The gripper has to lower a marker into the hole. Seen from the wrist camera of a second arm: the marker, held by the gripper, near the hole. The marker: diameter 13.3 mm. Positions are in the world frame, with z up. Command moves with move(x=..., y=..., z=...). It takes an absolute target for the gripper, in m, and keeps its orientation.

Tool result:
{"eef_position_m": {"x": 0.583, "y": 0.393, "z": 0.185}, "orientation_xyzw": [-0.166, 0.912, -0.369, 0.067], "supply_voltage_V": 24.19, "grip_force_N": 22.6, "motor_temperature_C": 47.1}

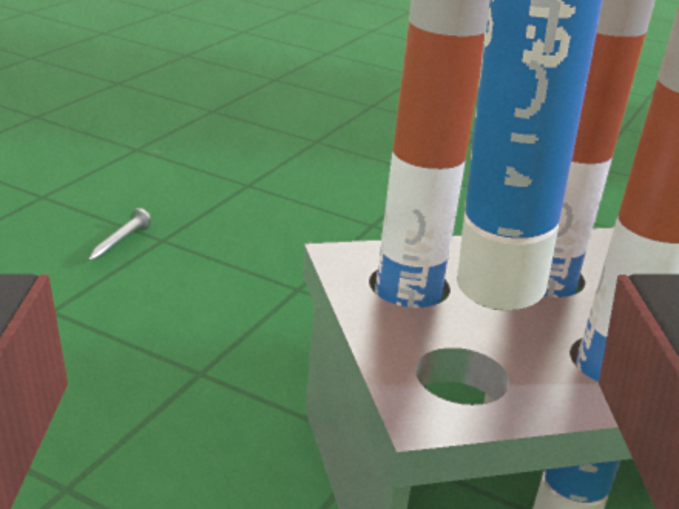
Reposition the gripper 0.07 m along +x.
move(x=0.653, y=0.393, z=0.185)

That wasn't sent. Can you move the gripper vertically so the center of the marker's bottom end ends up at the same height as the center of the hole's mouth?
move(x=0.583, y=0.393, z=0.161)

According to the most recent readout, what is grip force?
22.6 N
